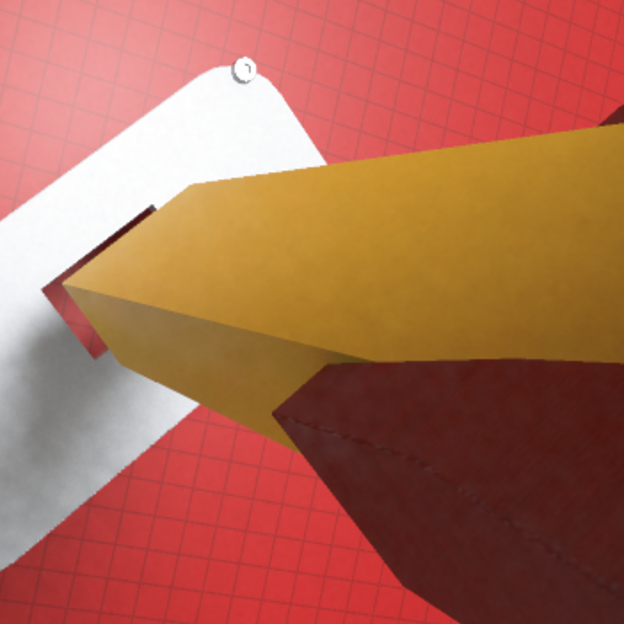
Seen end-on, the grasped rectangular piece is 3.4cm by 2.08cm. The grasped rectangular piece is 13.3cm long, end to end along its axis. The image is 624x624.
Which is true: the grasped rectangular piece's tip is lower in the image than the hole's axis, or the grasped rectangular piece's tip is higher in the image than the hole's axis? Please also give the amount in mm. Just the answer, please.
0 mm
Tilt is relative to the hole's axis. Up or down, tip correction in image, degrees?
Down 6°
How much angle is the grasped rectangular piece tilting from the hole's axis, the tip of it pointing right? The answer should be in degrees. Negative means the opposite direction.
-5
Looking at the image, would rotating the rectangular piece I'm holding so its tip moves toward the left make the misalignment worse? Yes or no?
Yes
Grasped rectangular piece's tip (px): (155, 273)
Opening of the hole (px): (124, 281)
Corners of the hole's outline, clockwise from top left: (40, 289), (152, 203), (203, 273), (95, 360)
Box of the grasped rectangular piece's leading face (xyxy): [61, 183, 241, 364]
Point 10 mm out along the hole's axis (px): (135, 279)
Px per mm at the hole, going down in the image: 4.2
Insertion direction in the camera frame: [-0.27, -0.02, 0.96]
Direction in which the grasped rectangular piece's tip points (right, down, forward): [-0.35, -0.13, 0.93]
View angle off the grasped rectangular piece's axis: 22°
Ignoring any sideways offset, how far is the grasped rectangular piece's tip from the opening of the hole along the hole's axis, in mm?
Unclear when looking along the axis: about 9 to 28 mm. A look from the side would settle it.
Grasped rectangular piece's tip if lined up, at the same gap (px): (155, 274)
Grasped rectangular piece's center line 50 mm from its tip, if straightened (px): (257, 252)
